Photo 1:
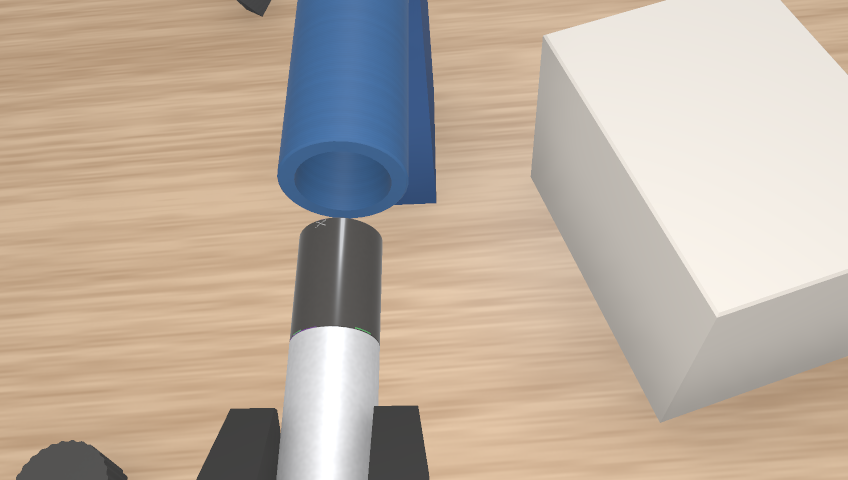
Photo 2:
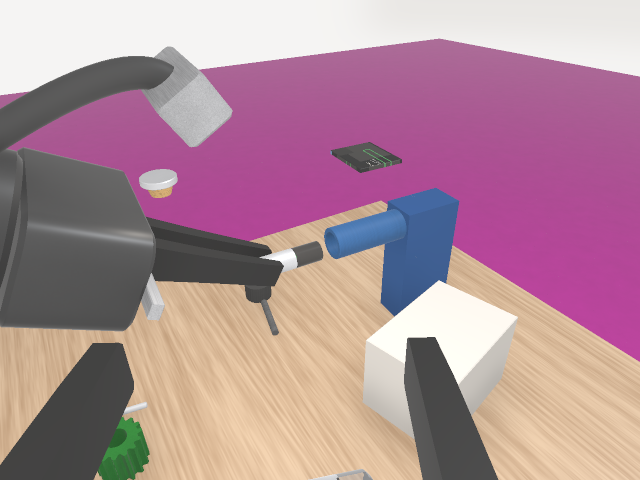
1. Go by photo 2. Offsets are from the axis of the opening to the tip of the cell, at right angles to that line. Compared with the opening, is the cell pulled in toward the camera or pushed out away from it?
Pushed out
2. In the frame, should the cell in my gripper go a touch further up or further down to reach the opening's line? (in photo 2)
up
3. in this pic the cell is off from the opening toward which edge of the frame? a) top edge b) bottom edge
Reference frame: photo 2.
b
